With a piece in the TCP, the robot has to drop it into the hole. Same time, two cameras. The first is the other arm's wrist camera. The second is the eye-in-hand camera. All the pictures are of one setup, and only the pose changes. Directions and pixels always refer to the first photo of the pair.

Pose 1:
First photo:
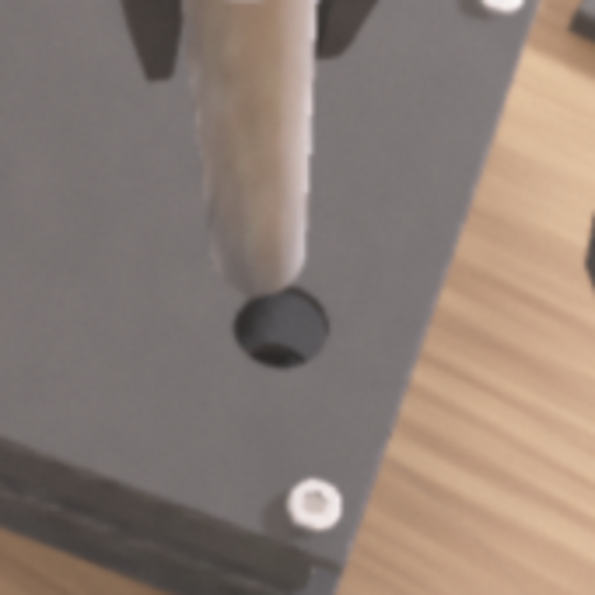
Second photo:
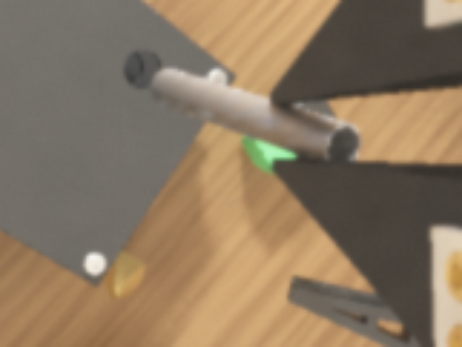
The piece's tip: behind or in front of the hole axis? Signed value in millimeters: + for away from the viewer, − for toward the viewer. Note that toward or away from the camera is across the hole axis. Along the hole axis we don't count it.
-1.7
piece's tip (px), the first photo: [258, 251]

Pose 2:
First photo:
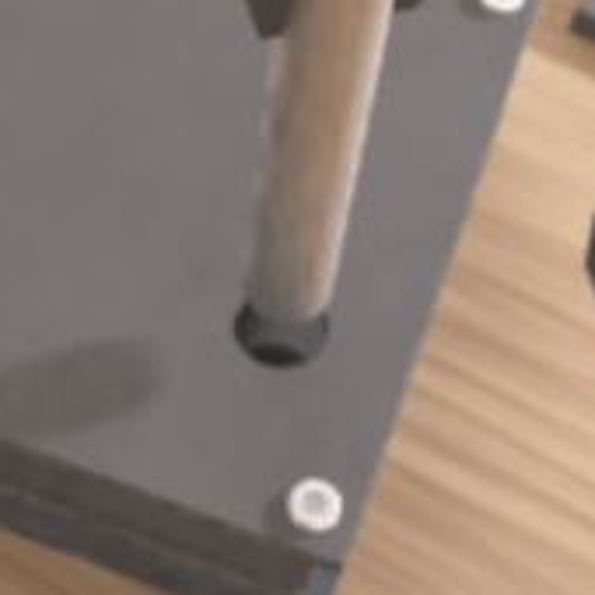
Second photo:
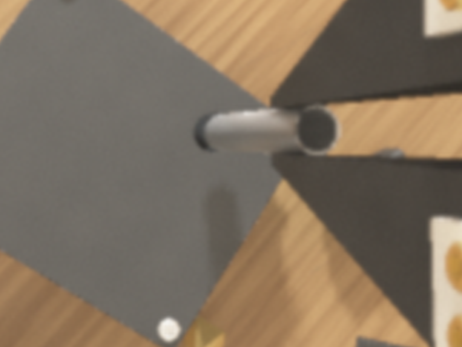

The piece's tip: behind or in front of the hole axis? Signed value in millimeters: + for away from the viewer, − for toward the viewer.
0.0
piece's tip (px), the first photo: [287, 285]

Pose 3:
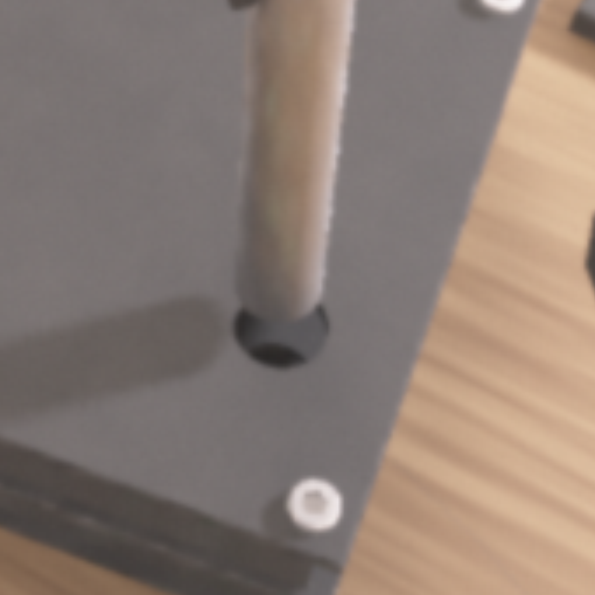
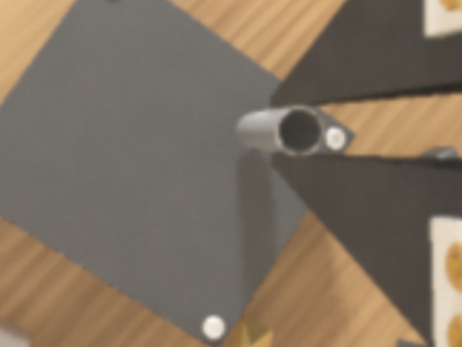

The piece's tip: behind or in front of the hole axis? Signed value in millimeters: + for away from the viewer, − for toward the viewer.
+2.2
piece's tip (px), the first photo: [278, 286]

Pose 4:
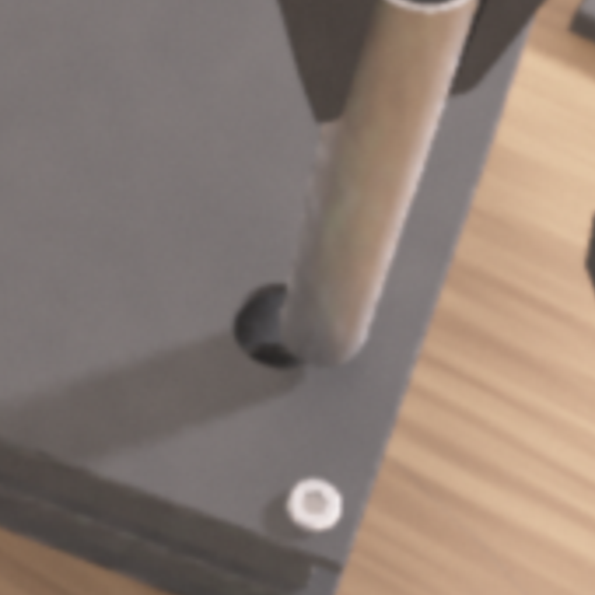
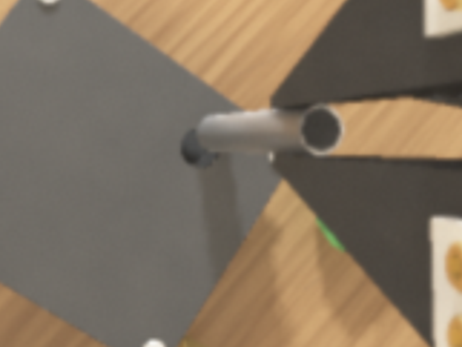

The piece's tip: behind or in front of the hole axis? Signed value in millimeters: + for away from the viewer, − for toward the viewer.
-1.2
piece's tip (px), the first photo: [322, 327]

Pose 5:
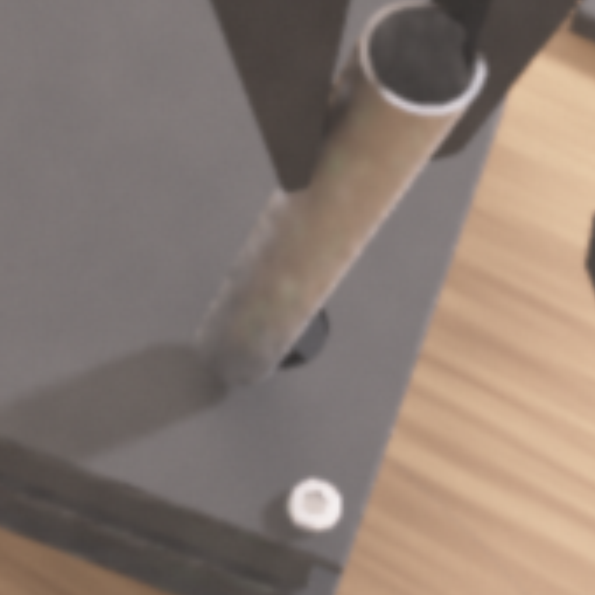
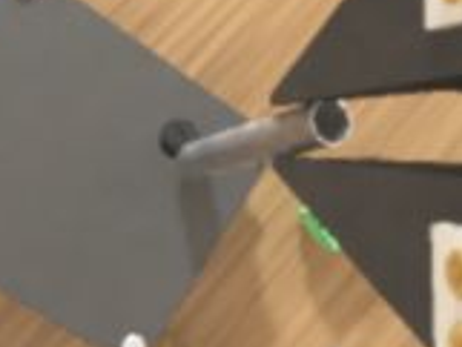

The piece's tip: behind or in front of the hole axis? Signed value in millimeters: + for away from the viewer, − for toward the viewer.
-5.4
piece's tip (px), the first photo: [238, 344]
